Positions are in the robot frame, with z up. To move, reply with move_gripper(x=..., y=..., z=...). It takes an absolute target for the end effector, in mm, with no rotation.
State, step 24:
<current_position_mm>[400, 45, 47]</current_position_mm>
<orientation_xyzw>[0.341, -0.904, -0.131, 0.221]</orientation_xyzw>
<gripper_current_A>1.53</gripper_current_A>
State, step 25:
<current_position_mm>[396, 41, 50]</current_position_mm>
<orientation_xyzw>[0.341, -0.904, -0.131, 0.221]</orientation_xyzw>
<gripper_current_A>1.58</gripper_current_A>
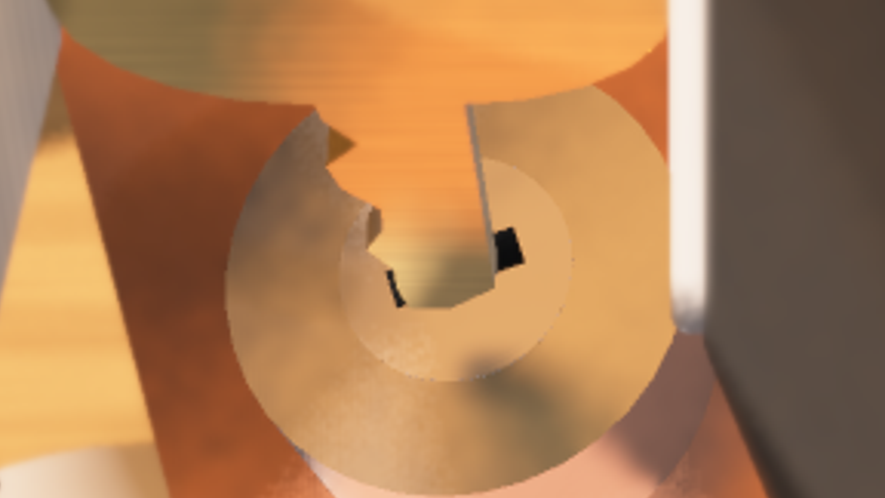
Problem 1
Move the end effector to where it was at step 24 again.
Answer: move_gripper(x=400, y=45, z=47)
